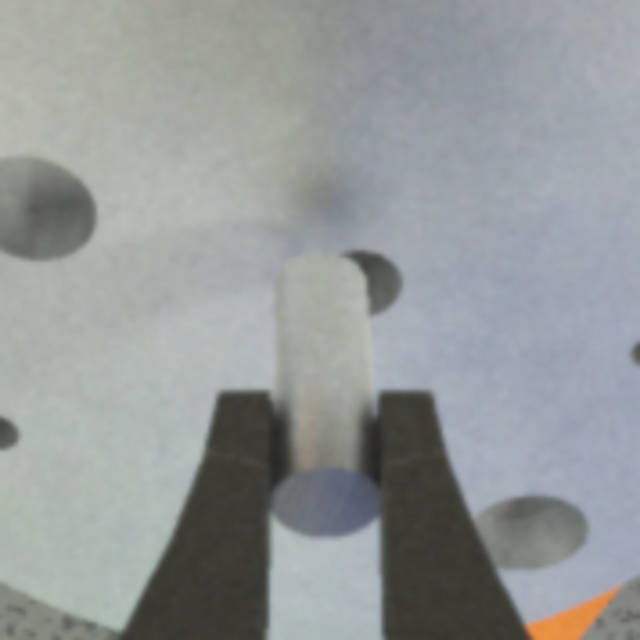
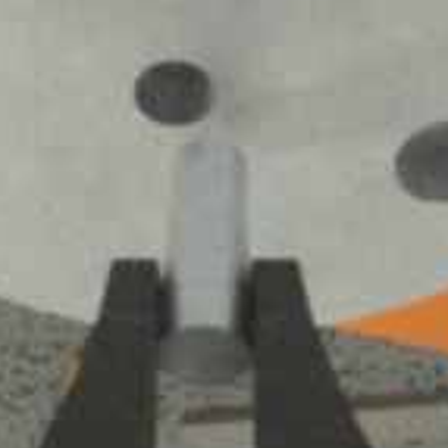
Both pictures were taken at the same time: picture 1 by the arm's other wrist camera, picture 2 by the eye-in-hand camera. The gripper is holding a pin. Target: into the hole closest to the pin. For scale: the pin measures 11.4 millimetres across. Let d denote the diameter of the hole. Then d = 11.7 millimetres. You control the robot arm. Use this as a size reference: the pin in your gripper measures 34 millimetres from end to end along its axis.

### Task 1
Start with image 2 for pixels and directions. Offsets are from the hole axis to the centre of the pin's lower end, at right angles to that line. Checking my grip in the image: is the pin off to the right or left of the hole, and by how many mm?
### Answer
Right, 5.2 mm

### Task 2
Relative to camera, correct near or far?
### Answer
Near
